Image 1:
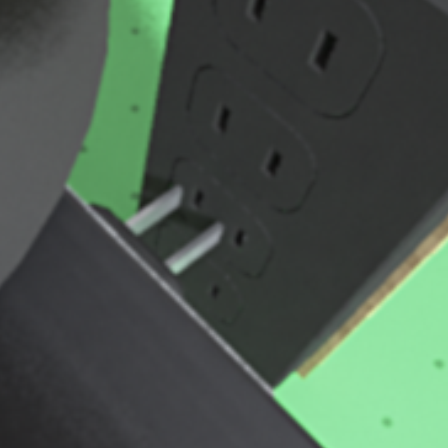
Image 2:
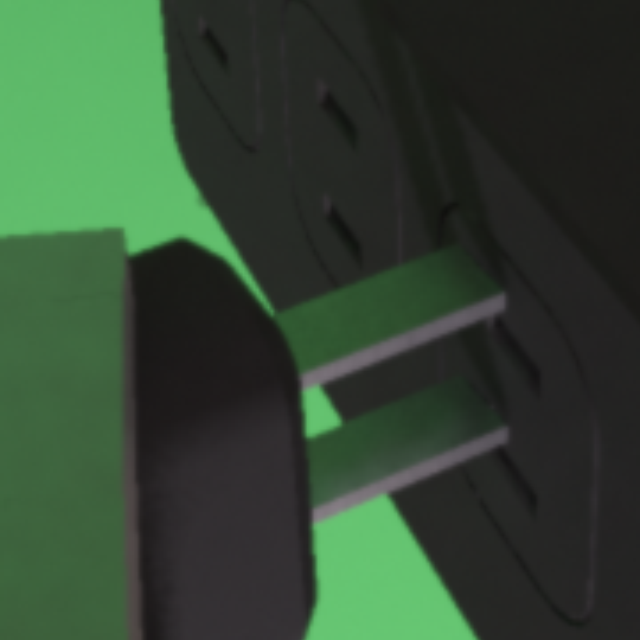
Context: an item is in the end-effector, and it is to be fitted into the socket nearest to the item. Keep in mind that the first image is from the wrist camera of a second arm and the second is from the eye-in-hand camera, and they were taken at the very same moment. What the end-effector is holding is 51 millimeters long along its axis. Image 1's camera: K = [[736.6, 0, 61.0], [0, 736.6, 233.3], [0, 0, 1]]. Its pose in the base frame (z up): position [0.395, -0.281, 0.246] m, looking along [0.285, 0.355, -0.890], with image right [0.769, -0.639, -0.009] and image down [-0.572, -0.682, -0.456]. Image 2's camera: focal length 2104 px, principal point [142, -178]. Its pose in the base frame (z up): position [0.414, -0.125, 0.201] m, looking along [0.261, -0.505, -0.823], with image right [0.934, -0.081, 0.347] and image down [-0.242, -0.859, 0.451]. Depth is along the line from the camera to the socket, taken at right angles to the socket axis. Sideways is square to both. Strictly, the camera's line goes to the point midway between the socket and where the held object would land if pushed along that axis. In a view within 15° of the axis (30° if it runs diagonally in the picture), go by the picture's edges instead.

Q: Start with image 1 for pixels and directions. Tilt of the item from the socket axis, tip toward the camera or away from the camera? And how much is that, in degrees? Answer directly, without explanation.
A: away, 4°
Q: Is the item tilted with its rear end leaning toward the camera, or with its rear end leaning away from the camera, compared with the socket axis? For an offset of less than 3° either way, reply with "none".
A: toward
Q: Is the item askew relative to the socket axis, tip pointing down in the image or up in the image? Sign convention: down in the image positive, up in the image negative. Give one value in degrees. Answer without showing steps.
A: 2
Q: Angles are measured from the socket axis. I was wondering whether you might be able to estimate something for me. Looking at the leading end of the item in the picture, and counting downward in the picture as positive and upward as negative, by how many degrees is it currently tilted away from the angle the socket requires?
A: +2°
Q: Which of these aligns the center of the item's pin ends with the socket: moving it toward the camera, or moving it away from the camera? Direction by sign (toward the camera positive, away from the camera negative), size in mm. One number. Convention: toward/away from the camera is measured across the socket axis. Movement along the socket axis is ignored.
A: 4.3
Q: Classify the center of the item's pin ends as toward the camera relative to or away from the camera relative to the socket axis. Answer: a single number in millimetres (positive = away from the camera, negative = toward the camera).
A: 4.3
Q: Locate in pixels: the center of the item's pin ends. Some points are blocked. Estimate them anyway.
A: [198, 212]
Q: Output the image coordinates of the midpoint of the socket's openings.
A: [217, 218]
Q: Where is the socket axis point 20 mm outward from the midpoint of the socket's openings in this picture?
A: [150, 272]
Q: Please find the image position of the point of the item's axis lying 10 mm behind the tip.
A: [166, 236]
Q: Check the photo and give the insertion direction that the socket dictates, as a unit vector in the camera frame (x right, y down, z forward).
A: [0.77, -0.57, 0.29]
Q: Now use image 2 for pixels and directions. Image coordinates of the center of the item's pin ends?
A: [486, 341]
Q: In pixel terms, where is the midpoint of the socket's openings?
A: [512, 413]
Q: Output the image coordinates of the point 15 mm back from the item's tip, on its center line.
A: [308, 414]
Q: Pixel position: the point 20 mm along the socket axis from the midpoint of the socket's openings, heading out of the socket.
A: [262, 501]
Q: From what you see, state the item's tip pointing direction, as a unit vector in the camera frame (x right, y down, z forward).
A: [0.90, -0.27, 0.33]
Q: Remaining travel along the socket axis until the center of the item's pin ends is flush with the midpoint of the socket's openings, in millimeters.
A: 0.4 mm
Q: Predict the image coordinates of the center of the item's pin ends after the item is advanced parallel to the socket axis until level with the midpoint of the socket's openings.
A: [491, 339]
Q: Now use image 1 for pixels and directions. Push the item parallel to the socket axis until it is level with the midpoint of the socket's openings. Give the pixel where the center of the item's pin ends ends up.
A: [200, 211]
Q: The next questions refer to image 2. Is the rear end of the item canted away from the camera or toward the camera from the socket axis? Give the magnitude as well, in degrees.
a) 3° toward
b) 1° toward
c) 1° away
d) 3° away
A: a
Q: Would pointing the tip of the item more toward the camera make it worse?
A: No
